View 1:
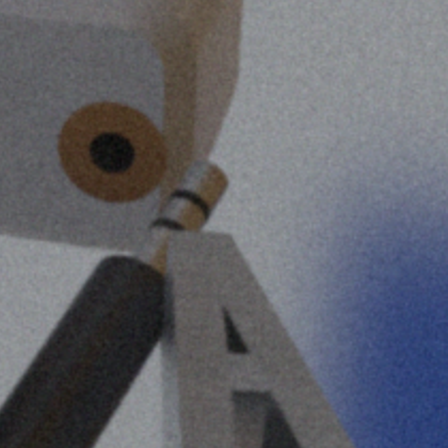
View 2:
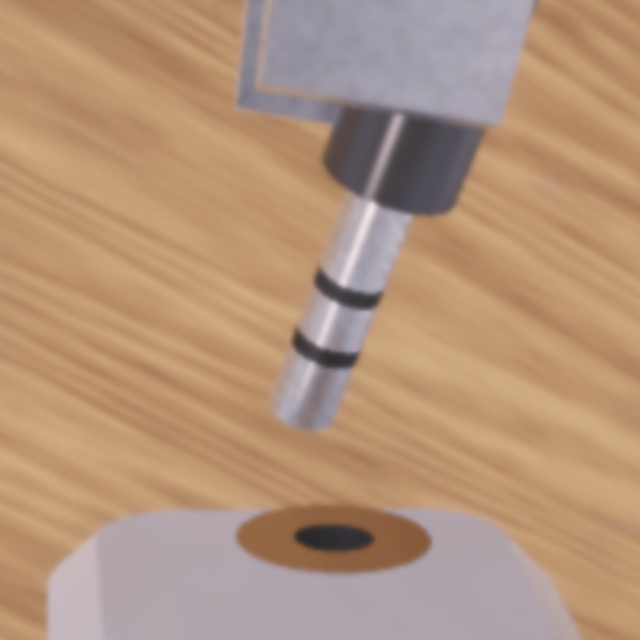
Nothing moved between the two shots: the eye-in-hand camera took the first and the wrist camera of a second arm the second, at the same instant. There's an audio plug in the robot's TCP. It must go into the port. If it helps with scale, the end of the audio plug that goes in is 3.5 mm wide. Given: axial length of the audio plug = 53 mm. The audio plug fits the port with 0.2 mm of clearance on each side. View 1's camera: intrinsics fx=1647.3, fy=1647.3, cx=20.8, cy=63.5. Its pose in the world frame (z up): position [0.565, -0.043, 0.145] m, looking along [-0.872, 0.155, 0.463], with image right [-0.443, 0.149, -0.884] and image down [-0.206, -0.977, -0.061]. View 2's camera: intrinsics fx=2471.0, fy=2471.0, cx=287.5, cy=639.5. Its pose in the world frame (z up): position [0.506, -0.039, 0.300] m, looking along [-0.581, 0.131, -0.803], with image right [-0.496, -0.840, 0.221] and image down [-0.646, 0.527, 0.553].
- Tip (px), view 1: (211, 173)
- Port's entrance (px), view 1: (112, 152)
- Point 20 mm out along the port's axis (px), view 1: (51, 271)
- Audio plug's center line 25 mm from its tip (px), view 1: (68, 393)
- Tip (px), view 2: (298, 419)
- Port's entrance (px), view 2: (333, 538)
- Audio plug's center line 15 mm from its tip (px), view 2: (396, 160)
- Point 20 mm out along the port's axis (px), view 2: (348, 123)
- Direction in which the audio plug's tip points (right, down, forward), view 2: [-0.31, 0.77, 0.55]
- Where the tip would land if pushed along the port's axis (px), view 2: (296, 477)
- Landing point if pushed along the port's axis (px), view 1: (217, 156)

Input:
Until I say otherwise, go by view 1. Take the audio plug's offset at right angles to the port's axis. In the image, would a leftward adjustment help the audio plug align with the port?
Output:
Yes

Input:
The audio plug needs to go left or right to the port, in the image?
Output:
Left

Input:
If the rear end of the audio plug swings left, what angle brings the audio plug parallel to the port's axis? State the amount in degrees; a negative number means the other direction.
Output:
-8

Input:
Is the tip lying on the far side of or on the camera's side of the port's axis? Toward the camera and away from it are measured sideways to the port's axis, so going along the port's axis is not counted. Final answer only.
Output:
Camera's side

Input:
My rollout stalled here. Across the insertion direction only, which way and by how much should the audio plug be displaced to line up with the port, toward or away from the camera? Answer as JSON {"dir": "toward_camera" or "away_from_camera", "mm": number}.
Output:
{"dir": "away_from_camera", "mm": 3.8}

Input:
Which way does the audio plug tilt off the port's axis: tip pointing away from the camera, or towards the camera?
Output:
Towards

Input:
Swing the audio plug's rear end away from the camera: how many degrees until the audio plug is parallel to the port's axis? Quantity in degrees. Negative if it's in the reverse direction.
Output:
-19

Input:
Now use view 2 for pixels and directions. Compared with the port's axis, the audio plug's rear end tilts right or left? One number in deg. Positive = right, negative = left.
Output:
17

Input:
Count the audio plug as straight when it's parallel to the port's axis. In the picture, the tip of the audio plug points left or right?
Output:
left

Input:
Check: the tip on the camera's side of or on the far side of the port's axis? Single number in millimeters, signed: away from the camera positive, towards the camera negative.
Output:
8.7
